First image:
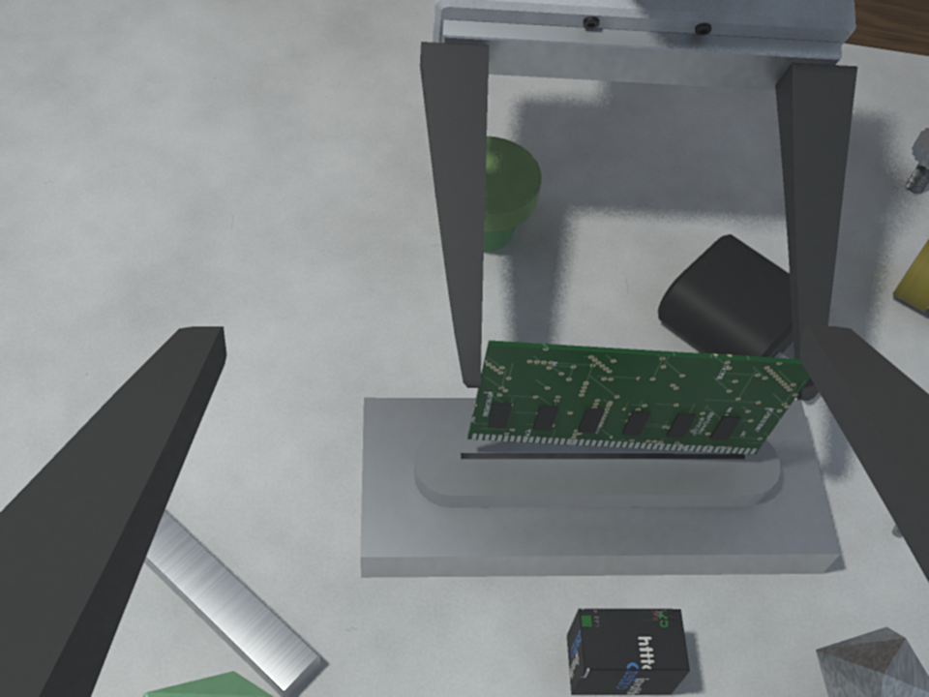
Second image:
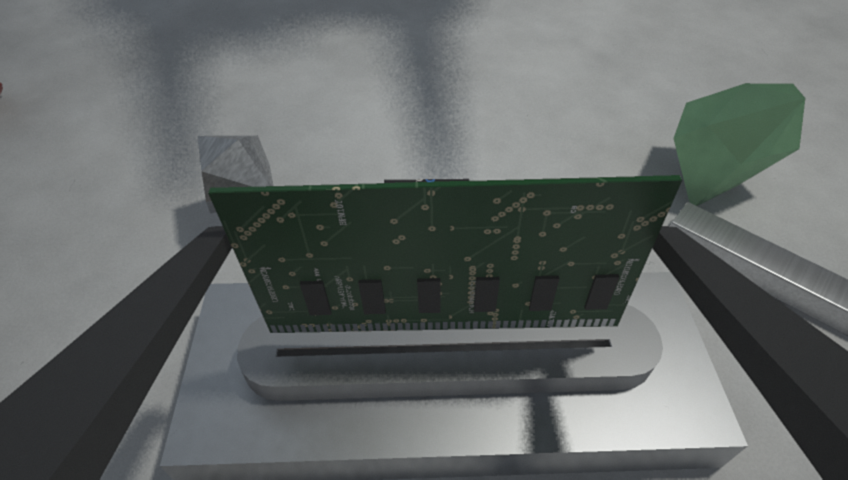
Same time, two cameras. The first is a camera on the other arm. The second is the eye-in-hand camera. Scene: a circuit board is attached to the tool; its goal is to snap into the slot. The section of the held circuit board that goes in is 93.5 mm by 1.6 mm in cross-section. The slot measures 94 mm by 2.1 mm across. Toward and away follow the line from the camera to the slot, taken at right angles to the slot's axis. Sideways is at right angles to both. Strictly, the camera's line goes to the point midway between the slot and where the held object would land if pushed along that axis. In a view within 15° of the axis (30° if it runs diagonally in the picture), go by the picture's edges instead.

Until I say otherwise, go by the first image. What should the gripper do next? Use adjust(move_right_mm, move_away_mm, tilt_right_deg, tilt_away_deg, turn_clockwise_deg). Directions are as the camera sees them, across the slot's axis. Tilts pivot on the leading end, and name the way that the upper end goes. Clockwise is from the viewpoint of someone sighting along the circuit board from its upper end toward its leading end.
adjust(-1.3, 0.5, -2, -1, -2)

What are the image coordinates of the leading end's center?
(612,445)

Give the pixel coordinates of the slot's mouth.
(604,455)

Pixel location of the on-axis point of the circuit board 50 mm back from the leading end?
(653,358)

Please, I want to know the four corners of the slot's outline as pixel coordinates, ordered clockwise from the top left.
(466,452), (739,452), (740,458), (466,458)

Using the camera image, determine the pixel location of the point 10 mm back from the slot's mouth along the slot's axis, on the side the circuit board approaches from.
(610,440)

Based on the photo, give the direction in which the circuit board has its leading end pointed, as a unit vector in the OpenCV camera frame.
[-0.11, 0.56, 0.82]

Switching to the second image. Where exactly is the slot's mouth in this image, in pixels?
(444,347)

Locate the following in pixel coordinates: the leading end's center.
(442,327)

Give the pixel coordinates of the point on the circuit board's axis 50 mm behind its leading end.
(442,195)

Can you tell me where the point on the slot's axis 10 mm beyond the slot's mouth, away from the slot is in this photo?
(446,328)

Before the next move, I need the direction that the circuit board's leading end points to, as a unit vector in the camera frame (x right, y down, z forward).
[0.04, 0.66, 0.75]

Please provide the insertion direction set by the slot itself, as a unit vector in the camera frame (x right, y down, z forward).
[0.00, 0.66, 0.75]

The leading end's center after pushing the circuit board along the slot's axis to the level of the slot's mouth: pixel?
(441,344)

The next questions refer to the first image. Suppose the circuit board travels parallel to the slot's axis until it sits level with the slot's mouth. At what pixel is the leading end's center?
(607,458)
